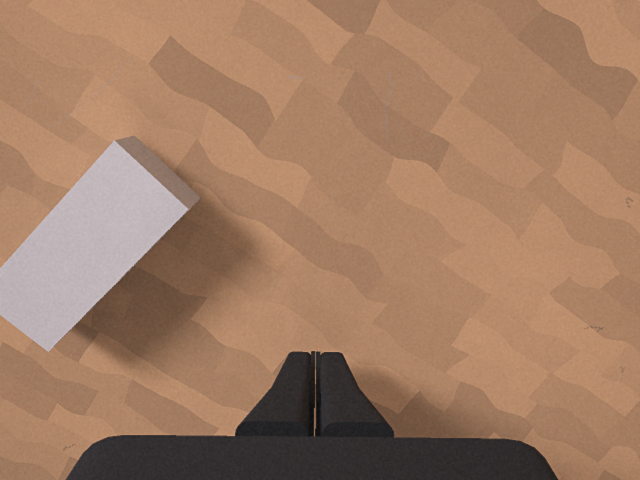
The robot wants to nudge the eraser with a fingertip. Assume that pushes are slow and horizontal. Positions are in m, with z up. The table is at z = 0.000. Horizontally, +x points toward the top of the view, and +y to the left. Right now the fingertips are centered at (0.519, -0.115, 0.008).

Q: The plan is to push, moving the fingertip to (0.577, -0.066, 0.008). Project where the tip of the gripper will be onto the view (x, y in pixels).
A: (124, 172)

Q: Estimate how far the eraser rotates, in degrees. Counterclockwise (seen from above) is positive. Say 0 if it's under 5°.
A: 39

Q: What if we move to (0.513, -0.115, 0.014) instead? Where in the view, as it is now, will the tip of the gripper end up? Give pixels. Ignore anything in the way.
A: (315, 397)
